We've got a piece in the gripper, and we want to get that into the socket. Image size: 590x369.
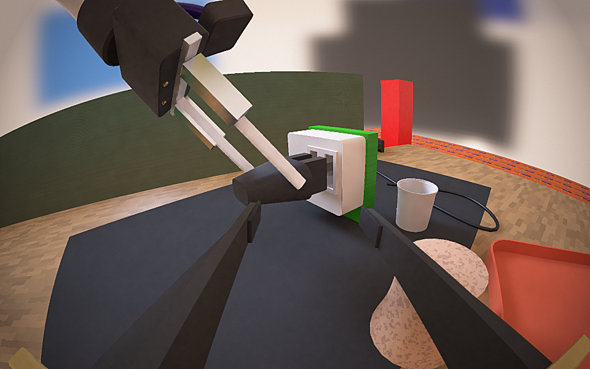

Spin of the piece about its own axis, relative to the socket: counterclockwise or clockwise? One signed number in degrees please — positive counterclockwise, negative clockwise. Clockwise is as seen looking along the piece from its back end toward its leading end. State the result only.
0
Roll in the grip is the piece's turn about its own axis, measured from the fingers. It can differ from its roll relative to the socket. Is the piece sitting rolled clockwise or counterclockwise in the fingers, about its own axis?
Clockwise
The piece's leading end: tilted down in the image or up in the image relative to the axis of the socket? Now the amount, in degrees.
0 degrees
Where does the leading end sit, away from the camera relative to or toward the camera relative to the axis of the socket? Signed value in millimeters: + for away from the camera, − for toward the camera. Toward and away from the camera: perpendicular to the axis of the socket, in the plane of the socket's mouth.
0.0
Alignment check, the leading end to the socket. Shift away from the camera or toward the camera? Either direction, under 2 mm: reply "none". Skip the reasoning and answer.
none
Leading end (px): [316, 170]
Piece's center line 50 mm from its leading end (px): [272, 182]
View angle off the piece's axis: 52 degrees
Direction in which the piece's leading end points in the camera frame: [0.81, -0.25, 0.53]
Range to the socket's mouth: 23.2 cm
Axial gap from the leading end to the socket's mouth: 5.9 mm
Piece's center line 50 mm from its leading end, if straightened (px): [272, 182]
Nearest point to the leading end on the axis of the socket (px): [316, 170]
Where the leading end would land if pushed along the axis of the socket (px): [320, 169]
